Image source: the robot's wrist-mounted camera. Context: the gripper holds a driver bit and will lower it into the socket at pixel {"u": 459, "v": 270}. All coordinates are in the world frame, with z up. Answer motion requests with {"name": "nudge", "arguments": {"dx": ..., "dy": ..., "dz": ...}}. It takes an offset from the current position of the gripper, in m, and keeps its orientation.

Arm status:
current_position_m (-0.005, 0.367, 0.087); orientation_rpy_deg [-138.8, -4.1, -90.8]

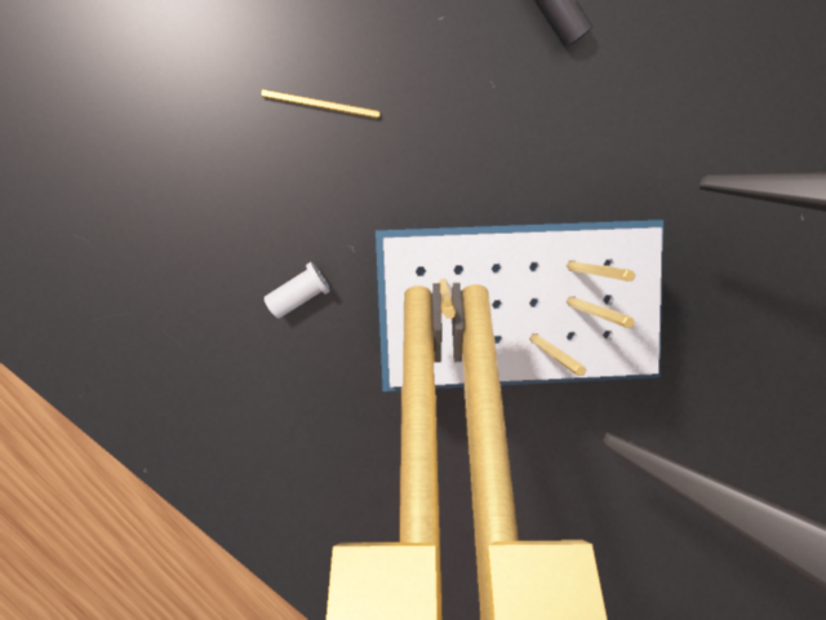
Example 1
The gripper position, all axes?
(-0.005, 0.367, 0.087)
